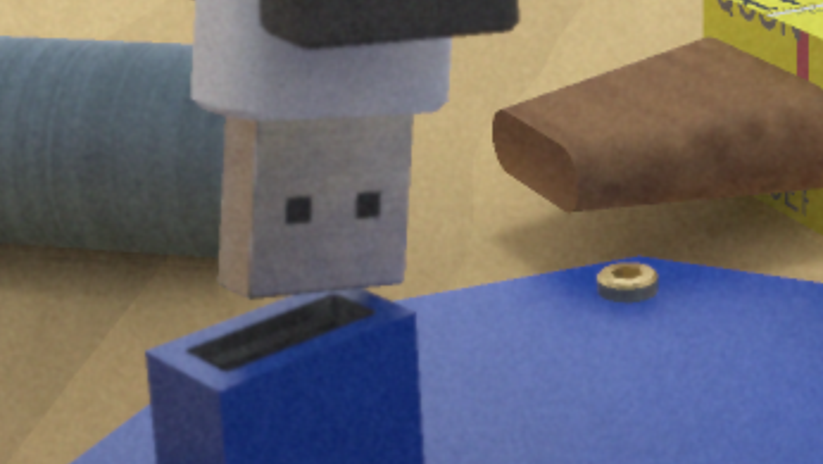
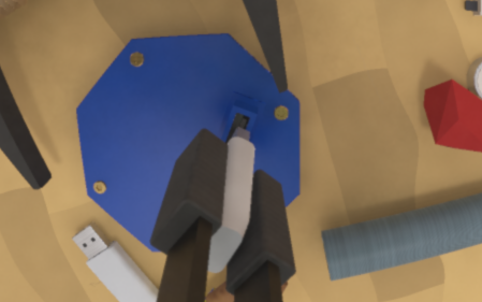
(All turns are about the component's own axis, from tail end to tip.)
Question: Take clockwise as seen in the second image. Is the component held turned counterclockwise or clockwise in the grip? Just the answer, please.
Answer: Counterclockwise
